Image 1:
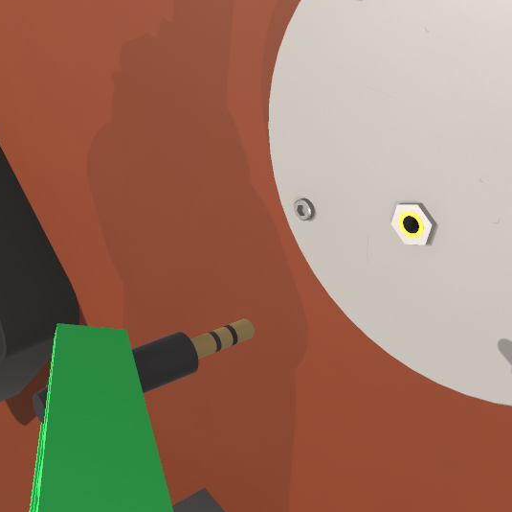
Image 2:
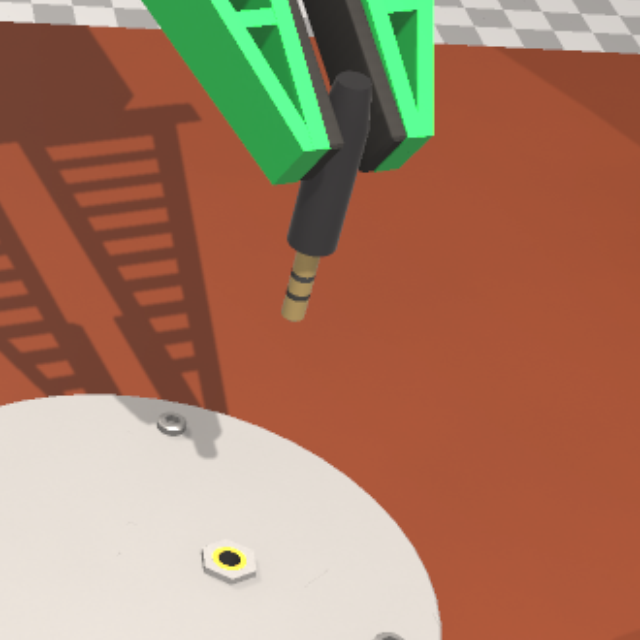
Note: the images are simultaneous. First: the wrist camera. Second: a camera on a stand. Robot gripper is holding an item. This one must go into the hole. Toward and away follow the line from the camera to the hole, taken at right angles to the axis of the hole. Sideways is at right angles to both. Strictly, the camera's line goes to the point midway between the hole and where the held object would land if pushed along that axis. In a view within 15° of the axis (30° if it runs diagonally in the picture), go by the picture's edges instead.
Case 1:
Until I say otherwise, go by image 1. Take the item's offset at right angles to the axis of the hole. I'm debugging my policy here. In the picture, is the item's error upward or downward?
Downward

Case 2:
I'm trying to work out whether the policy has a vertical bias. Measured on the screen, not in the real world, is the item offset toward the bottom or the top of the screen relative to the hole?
Bottom

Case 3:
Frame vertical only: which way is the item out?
Toward the bottom

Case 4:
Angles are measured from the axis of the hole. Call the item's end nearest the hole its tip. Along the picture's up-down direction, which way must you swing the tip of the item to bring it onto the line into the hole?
Upward

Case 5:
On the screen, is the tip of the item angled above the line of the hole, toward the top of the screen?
No
